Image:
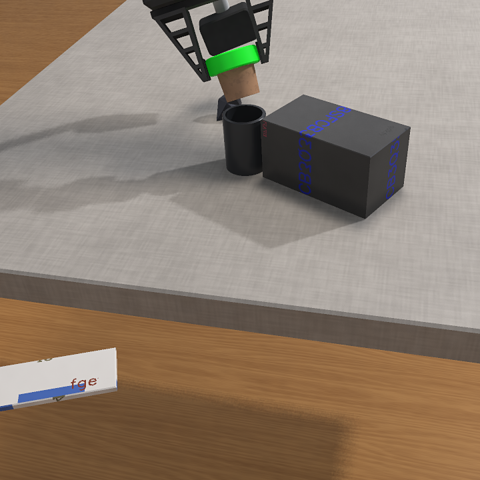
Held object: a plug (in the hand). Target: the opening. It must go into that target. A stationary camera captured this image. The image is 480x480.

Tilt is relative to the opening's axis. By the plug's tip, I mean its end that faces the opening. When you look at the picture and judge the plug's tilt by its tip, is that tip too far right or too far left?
The tip is too far right.
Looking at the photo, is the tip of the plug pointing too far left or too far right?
It's pointing too far right.
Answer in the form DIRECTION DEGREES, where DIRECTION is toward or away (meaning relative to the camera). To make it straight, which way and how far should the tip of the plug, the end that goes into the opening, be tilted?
away 25
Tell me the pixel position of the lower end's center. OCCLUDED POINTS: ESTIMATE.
(243, 97)
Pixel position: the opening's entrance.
(243, 113)
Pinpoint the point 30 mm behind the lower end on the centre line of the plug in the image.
(232, 60)
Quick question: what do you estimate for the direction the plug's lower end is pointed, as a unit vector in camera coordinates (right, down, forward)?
[0.29, 0.93, 0.21]
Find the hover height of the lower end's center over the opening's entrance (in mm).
14.8 mm
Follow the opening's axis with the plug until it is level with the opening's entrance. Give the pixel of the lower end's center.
(244, 114)
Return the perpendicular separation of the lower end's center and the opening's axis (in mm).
1.1 mm
